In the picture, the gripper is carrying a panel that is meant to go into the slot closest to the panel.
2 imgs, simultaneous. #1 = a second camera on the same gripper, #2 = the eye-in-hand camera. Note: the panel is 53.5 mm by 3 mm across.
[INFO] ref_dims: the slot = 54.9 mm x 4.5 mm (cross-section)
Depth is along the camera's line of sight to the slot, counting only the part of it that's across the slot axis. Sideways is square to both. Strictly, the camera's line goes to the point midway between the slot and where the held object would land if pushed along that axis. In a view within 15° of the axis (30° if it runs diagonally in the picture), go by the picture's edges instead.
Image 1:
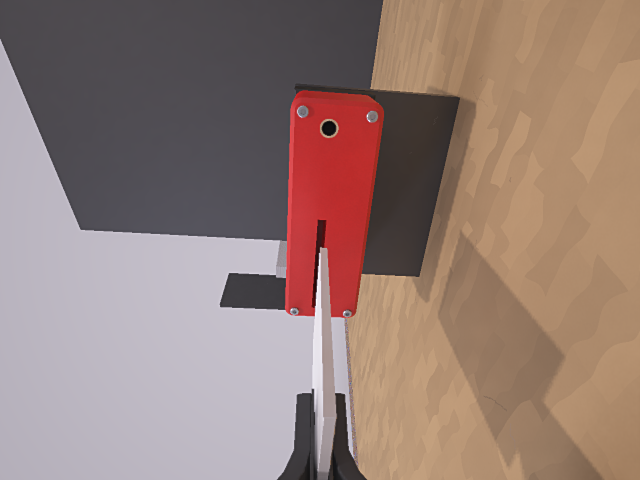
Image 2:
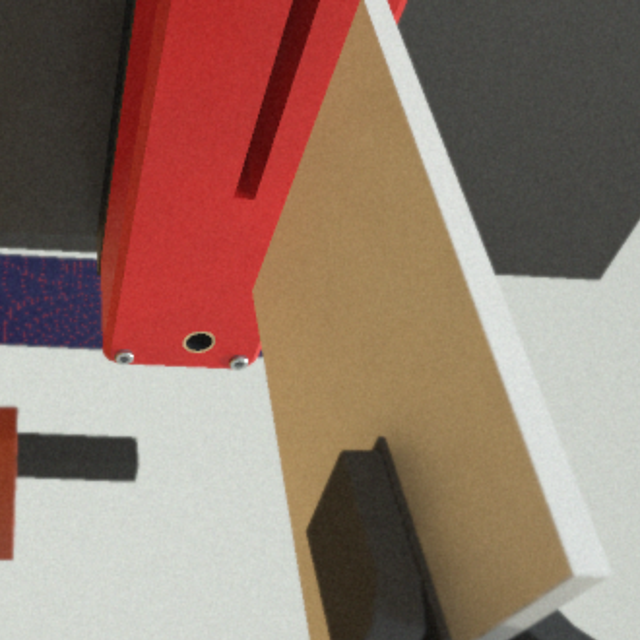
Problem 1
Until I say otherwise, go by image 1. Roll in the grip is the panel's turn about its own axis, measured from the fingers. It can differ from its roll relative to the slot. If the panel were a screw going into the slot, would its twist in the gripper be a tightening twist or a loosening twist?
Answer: It would be a tightening twist of 4 degrees.
